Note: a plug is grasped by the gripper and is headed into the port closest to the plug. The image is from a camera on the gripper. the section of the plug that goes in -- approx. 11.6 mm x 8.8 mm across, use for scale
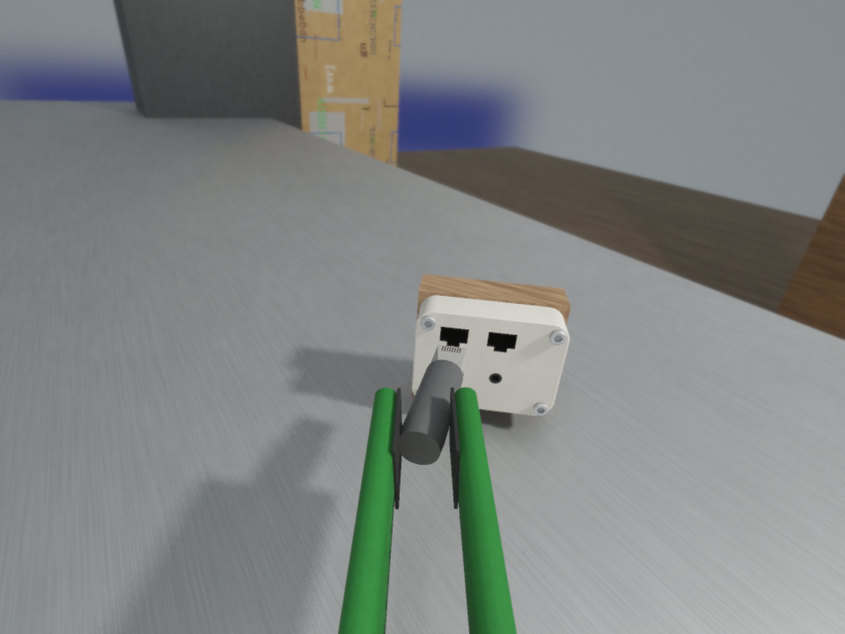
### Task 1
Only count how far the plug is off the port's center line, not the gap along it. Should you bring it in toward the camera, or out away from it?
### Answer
Out away from it

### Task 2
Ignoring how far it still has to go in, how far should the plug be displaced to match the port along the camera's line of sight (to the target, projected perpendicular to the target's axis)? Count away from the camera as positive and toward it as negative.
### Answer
+2.4 mm

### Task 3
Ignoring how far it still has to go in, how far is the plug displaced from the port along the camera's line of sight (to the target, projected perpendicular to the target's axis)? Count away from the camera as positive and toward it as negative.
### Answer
-2.4 mm

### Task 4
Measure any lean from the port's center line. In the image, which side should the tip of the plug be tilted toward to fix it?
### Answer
Left

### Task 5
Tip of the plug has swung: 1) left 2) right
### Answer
2

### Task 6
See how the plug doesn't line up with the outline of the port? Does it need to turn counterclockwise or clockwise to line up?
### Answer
clockwise
